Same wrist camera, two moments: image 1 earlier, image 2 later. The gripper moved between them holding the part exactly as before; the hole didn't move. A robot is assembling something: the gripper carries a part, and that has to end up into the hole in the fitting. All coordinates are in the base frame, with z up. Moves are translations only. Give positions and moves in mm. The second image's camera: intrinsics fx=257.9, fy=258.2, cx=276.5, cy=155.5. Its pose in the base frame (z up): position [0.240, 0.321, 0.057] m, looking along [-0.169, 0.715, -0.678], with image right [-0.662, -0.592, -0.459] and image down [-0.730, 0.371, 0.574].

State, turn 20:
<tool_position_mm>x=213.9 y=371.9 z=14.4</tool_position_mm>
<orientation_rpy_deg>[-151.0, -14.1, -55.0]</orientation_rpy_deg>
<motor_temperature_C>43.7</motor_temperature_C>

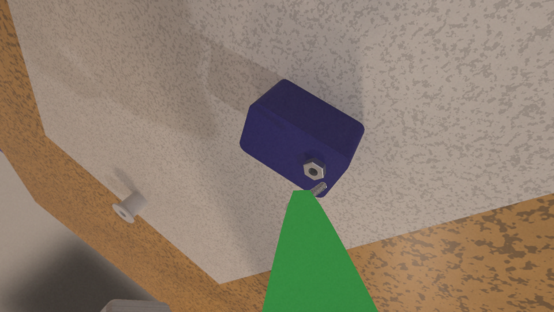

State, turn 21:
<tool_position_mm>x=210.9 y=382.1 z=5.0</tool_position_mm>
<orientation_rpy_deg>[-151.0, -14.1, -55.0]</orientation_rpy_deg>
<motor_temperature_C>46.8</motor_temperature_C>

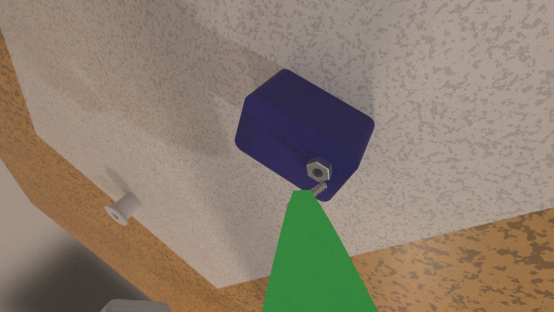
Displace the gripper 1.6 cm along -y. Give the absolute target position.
x=210.9 y=366.1 z=5.0
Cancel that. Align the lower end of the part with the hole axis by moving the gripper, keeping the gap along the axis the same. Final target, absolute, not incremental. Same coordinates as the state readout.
x=214.4 y=384.6 z=5.0
